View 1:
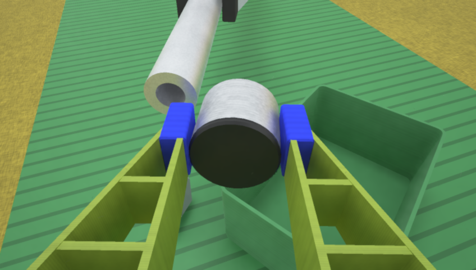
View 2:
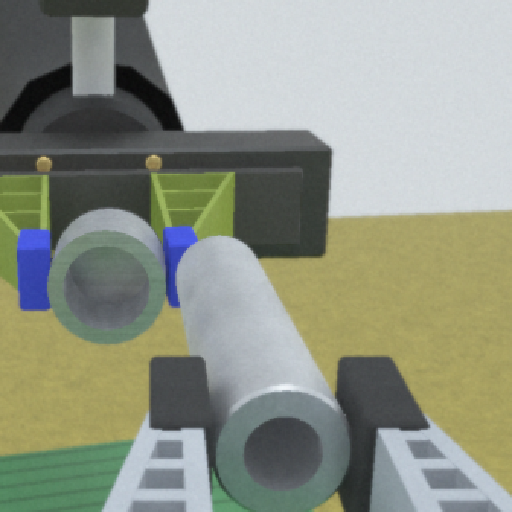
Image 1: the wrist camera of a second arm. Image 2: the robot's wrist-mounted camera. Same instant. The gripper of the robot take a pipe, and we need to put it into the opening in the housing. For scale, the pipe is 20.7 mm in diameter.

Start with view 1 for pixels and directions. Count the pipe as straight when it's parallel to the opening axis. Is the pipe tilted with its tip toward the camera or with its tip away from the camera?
It's tilted 3.4° with its tip away from the camera.

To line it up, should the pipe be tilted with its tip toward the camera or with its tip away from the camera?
Tilt it 3.4° with its tip toward the camera.
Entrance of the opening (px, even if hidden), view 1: (240,113)
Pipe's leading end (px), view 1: (170,95)
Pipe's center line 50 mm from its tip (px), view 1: (193,37)
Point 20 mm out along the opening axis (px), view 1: (243,86)
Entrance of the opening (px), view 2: (106,288)
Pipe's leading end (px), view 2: (218,278)
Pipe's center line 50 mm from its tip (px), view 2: (238,332)
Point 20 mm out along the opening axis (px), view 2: (103,314)
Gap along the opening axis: 4 mm
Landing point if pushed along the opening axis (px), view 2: (217,274)
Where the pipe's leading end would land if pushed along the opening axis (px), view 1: (168,100)

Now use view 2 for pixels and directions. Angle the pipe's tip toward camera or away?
toward

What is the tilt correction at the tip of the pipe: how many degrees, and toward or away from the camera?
4.0° toward the camera
